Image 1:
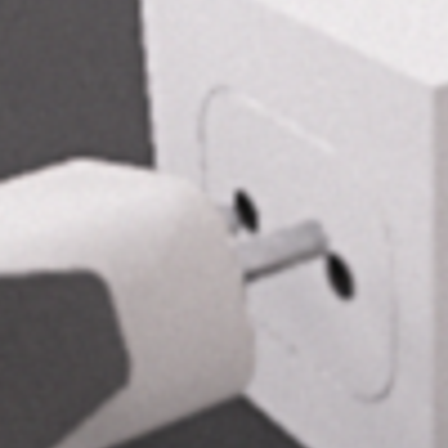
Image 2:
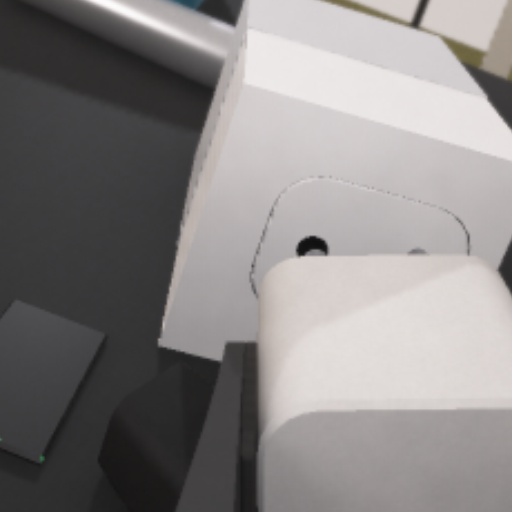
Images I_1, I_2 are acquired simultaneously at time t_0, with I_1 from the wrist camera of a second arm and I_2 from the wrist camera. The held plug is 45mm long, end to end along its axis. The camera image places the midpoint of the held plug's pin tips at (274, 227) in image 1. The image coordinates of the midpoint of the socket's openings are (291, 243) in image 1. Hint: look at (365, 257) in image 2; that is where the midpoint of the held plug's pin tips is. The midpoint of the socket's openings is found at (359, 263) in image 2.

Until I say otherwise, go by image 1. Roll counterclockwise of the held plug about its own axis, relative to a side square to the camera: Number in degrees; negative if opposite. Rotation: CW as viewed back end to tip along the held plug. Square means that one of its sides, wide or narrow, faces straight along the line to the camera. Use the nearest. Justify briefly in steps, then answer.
Across its tip, its midline runs from (270, 209) to (278, 244)
Square to the camera, that would run from (268, 209) to (280, 244)
So it's rolled about 16° clockwise
Final answer: -16

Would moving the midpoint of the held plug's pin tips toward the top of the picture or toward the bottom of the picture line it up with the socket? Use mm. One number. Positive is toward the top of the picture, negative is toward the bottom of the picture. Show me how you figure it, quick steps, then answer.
Tip at (274, 227), socket at (291, 243)
Gap along the axis ≈ 2.1 mm
Pushed straight in, it lands at (289, 221)
Its miss has a component of 20.8 px toward the top of the picture
Scale that way ≈ 8.75 px/mm
Offset = 20.8 / 8.75 = 2.4 mm
Final answer: -2.4

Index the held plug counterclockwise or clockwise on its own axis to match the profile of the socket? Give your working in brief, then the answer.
Across its tip, its midline runs from (270, 209) to (278, 244)
Matched to the socket, that would run from (274, 210) to (275, 243)
So it's rolled about 17° counterclockwise
Final answer: Clockwise

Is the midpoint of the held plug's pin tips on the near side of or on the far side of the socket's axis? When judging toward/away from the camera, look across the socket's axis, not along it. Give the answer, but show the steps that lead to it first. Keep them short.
Image 1: tip at (274, 227), socket at (291, 243)
Image 2: tip at (365, 257), socket at (359, 263)
Let g be the gap along the axis, d the offset away from image 1's camera, and s the offset downward in image 1
s ≈ -2.4 mm
In image 1 it looks 1.1 mm out along the axis: 0.88 g + 0.47 d = 1.1
In image 2 it looks 1.3 mm across the axis (right is positive): -1.0 d + 0.08 s = 1.3
Solving: g = 2.0 mm, d = -1.5 mm
Final answer: Near side

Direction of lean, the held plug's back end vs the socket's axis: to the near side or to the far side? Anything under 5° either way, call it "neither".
neither

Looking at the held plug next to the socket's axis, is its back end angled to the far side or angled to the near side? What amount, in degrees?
Near side, 1°
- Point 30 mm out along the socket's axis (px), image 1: (58, 333)
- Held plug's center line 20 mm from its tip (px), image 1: (119, 281)
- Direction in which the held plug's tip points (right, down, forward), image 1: [0.77, -0.28, 0.57]
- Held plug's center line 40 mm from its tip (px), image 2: (413, 446)
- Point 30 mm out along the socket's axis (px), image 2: (387, 393)
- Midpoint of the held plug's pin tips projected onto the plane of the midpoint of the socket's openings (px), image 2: (364, 250)
